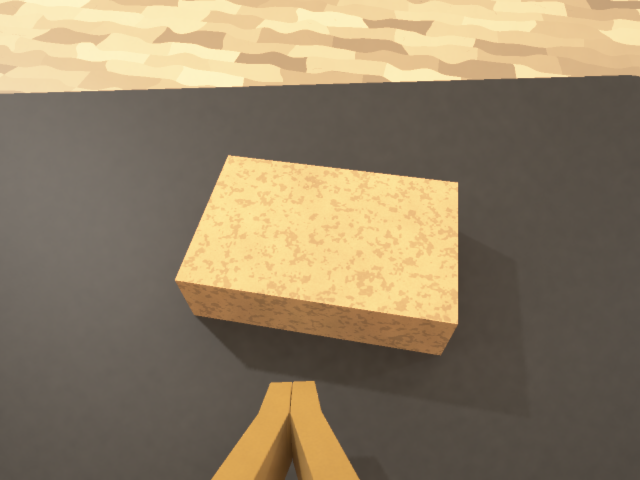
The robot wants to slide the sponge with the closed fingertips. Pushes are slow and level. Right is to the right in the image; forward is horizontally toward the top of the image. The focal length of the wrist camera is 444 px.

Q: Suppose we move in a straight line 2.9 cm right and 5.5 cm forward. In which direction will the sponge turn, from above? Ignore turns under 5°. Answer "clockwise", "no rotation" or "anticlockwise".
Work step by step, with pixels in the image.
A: The push goes from (293, 404) to (366, 268).
In the image, it goes mostly up.
The center of mass is at (327, 248).
The push's line passes right of the center of mass.
Pushing up, right of the center of mass, turns it counterclockwise.
Answer: anticlockwise
